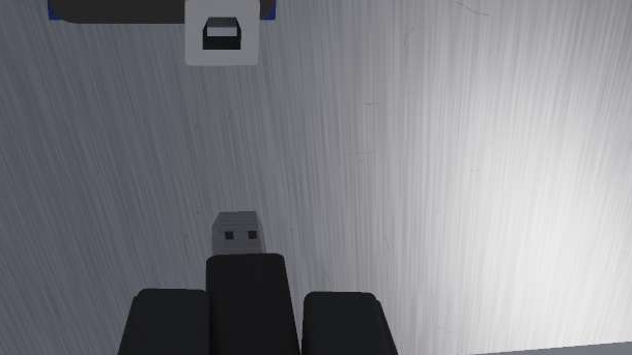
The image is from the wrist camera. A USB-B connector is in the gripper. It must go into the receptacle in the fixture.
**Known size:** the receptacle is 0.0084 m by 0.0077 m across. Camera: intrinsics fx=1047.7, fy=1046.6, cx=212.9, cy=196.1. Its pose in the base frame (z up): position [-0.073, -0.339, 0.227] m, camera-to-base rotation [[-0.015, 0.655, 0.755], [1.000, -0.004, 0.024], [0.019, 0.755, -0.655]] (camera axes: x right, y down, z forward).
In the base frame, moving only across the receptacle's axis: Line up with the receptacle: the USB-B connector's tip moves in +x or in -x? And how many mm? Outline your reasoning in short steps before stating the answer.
Move right ≈ -0.1 mm, along [-0.08, 1.00, -0.02]
Move away from the camera ≈ -0.1 mm, along [0.96, 0.08, 0.28]
x: -0.1 × -0.08 + -0.1 × 0.96 = -0.1 mm
Final answer: 0.1 mm -x

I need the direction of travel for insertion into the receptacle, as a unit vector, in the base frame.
[0.28, 0.00, -0.96]

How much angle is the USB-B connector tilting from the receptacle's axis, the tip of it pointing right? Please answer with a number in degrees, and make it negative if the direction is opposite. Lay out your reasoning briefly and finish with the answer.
Tip at (236, 227)
20 mm back along its center line: (248, 321)
If it were straight, that would be at (242, 307)
The difference has a component of 5.1 px right
At about 7.03 px/mm, that's 5.1 / 7.03 = 0.7 mm
Its tail end leans asin(0.7 / 20) = 2° that way, so its tip points left
Final answer: -2

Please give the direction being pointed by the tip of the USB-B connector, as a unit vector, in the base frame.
[0.15, -0.05, -0.99]

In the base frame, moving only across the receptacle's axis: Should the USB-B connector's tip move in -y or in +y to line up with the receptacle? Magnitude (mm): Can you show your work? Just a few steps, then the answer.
Move right ≈ -0.1 mm, along [-0.08, 1.00, -0.02]
Move away from the camera ≈ -0.1 mm, along [0.96, 0.08, 0.28]
y: -0.1 × 1.0 + -0.1 × 0.08 = -0.1 mm
Final answer: 0.1 mm -y

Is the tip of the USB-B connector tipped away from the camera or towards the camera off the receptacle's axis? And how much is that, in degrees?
8° towards

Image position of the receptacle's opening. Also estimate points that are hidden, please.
(222, 33)

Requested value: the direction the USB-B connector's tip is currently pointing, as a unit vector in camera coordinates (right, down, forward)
[-0.07, -0.65, 0.76]

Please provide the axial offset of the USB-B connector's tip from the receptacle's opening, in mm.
74.4

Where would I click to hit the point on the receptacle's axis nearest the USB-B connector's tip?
(236, 227)

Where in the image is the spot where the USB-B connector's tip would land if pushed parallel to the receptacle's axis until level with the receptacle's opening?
(222, 33)
